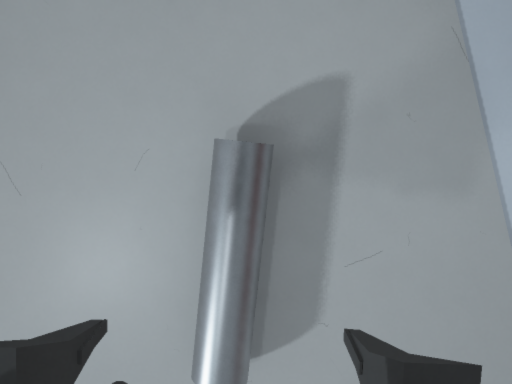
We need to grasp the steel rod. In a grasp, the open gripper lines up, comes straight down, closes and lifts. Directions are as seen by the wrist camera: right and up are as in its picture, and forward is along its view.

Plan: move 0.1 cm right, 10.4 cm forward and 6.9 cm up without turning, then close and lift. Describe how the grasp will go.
It swings in the fingers, since they grip too far from its center of mass.
